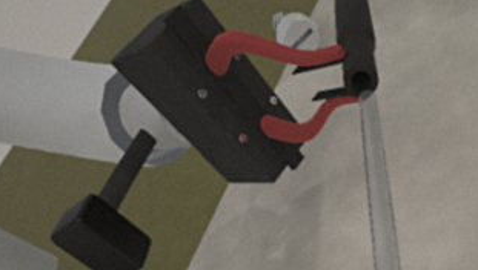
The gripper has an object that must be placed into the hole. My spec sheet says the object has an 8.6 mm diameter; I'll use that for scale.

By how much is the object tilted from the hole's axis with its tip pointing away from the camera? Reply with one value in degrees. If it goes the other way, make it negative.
-1
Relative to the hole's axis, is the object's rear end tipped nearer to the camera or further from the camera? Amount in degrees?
1° further
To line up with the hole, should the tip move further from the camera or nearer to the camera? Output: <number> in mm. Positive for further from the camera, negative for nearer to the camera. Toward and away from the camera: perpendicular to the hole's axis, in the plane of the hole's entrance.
-8.4
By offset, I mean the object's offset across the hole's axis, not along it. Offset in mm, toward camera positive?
-8.4 mm
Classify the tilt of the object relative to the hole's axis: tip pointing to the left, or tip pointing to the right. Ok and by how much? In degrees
1° right
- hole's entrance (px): (361, 81)
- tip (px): (368, 99)
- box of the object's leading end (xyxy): [358, 90, 377, 107]
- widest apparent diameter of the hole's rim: 22 px
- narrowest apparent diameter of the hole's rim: 21 px
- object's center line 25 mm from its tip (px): (371, 127)
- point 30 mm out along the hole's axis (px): (365, 114)
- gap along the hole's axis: 0.3 mm
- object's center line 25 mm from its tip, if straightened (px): (371, 126)
